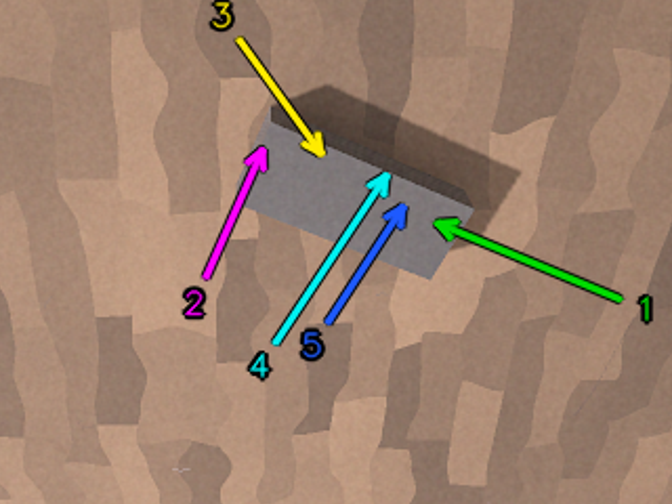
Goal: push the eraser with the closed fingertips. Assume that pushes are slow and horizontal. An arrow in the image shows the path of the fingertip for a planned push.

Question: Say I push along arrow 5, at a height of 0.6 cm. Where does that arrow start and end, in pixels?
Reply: From [328, 321] to [402, 207]

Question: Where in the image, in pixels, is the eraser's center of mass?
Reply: [353, 196]

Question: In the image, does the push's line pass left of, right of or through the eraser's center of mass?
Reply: Right of it

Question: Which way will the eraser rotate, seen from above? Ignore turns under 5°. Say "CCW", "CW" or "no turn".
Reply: CCW
